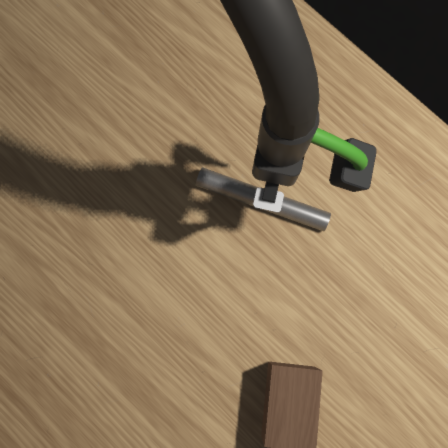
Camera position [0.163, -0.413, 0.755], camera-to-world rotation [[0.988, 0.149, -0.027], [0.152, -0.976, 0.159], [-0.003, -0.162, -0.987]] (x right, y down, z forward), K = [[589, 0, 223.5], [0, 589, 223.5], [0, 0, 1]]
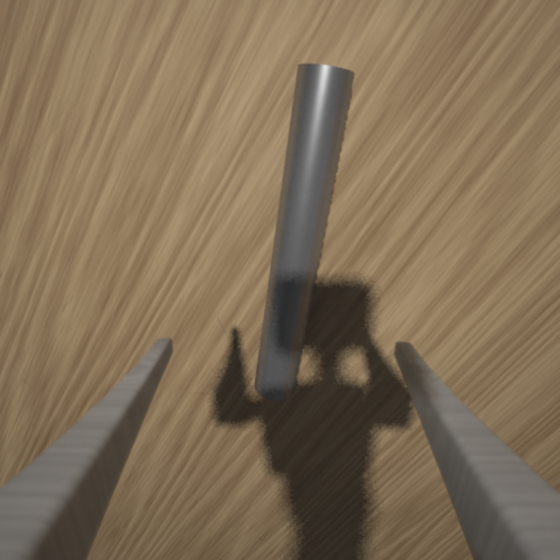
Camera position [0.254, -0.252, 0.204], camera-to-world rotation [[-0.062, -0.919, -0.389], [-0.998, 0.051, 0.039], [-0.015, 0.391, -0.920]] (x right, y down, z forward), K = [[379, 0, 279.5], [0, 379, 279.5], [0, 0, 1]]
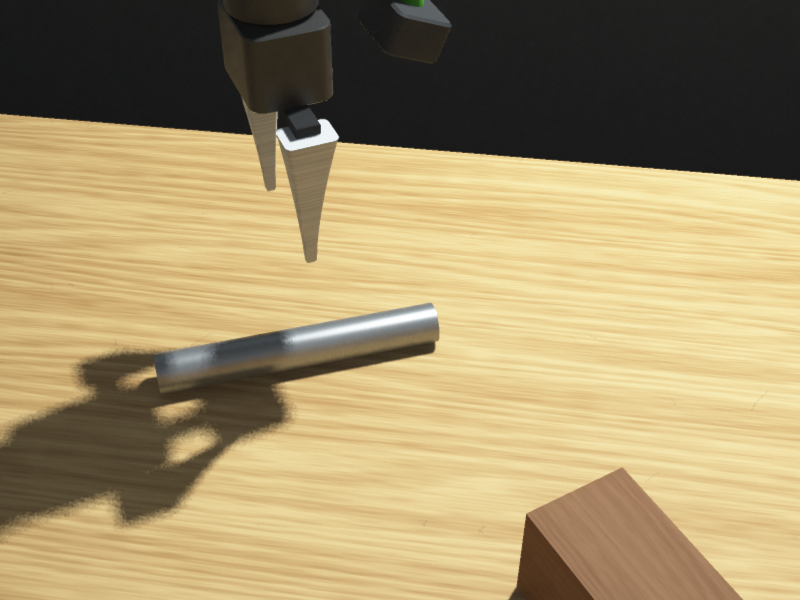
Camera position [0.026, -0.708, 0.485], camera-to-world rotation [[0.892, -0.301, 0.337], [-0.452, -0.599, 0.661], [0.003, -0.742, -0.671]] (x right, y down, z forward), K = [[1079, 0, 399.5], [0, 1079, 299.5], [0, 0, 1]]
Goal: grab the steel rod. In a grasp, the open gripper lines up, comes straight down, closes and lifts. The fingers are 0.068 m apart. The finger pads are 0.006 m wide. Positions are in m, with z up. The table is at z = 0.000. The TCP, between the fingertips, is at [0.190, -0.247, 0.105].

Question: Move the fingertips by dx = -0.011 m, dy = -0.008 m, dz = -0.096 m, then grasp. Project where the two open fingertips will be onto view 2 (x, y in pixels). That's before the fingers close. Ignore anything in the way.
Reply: [238, 265] and [362, 266]

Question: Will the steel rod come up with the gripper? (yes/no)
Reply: yes

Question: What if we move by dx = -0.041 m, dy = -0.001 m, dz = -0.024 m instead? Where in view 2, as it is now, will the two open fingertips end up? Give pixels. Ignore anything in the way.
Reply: [207, 398] and [375, 401]

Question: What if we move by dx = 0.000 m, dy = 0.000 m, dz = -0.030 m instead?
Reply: [194, 301] and [373, 303]

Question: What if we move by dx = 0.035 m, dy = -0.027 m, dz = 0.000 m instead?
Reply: [250, 230] and [505, 233]

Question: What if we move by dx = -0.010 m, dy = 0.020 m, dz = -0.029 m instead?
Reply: [147, 327] and [322, 330]

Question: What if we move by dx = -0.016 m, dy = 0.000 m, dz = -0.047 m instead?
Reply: [208, 317] and [364, 319]

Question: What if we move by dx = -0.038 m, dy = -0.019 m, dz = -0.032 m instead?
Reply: [253, 379] and [415, 381]

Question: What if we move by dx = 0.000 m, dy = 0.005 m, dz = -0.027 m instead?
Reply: [179, 305] and [362, 307]
